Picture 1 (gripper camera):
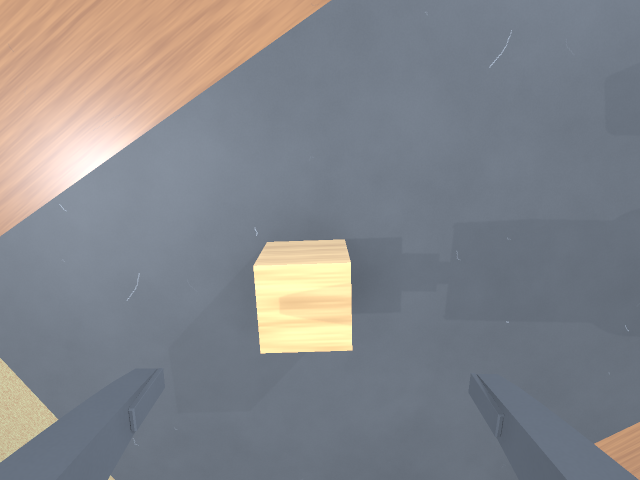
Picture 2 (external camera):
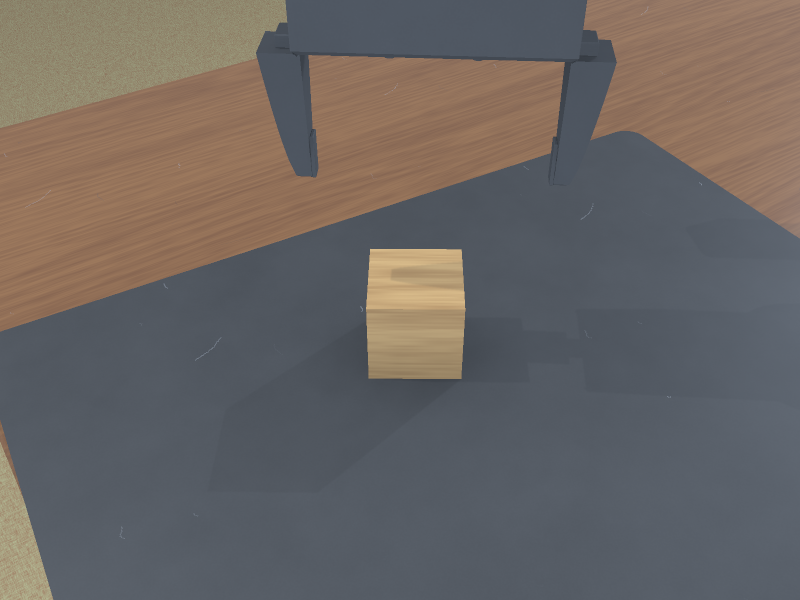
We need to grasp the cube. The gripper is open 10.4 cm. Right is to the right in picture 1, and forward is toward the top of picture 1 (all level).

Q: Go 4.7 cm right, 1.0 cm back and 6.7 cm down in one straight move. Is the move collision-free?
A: No.
